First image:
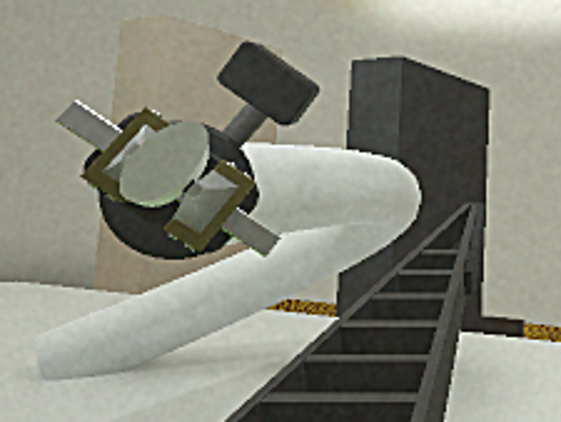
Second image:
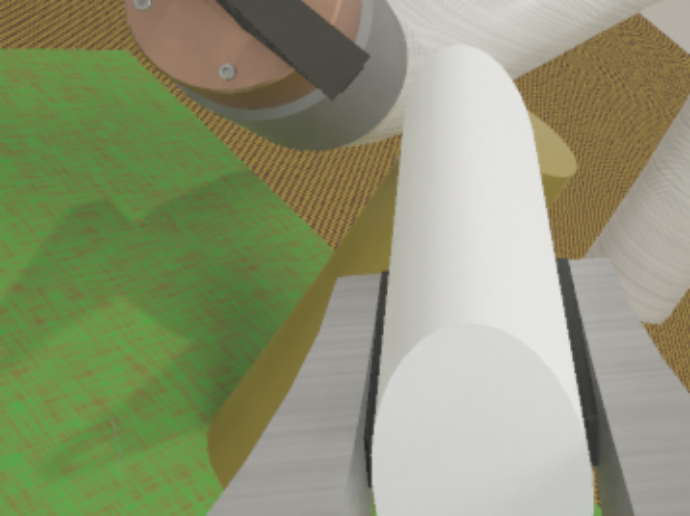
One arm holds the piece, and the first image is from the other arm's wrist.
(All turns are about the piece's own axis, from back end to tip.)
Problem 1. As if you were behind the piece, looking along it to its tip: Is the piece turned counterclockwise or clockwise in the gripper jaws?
counterclockwise
